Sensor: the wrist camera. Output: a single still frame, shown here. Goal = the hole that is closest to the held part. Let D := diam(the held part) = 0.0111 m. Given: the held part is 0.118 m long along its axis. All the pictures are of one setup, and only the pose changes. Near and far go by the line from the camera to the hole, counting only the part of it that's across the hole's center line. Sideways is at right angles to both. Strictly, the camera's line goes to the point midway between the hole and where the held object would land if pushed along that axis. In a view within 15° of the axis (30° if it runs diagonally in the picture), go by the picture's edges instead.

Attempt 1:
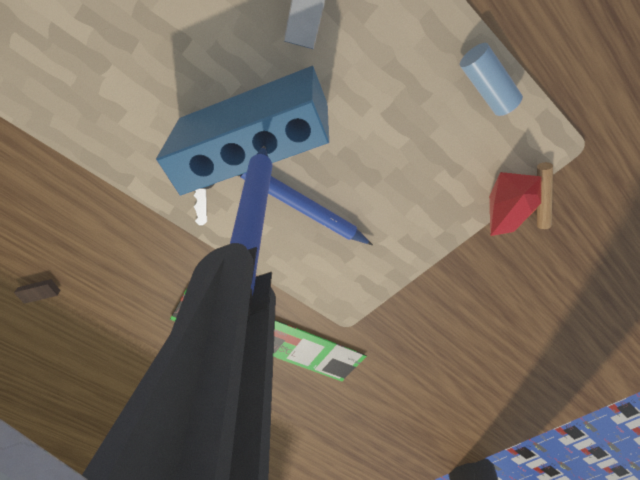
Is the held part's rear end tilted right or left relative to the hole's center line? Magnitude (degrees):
0 degrees
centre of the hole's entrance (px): (264, 142)
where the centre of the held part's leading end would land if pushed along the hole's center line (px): (264, 142)

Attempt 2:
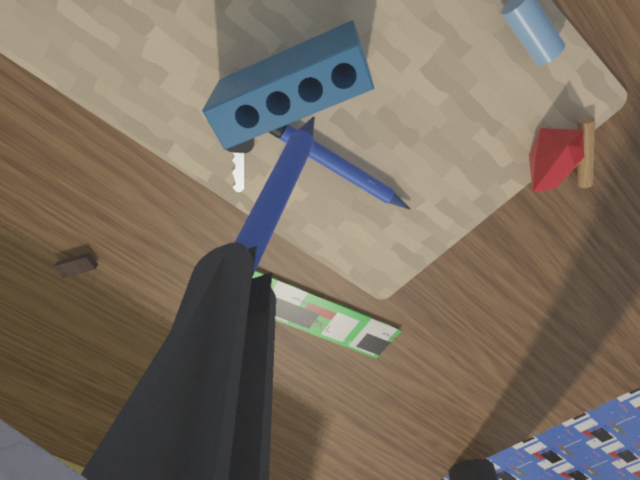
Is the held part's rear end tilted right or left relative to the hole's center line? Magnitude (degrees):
left, 14 degrees
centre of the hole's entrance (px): (310, 90)
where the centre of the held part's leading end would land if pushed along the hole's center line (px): (314, 97)

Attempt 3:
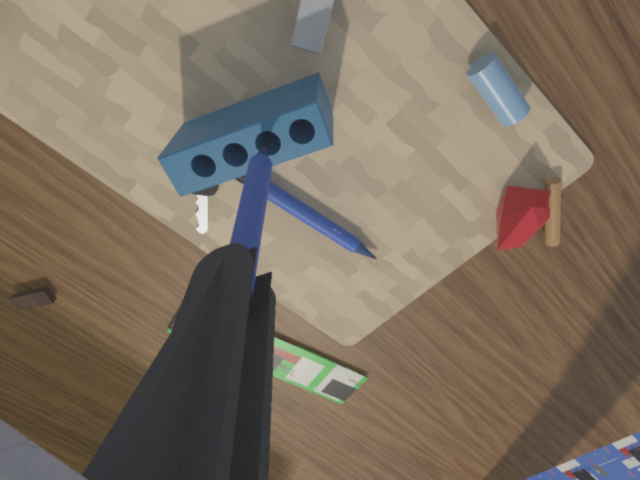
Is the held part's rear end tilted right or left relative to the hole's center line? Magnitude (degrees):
right, 3 degrees
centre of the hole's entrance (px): (268, 143)
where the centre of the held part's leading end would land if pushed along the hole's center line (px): (264, 145)

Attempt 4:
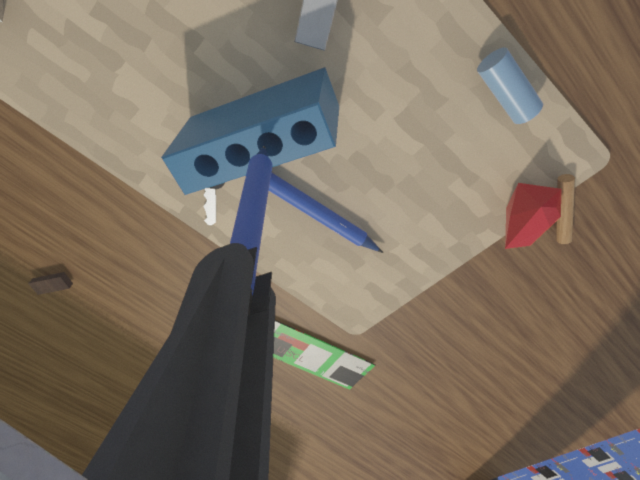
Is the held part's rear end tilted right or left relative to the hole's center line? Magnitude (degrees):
right, 4 degrees
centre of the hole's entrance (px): (269, 144)
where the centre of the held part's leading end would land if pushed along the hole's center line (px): (264, 146)
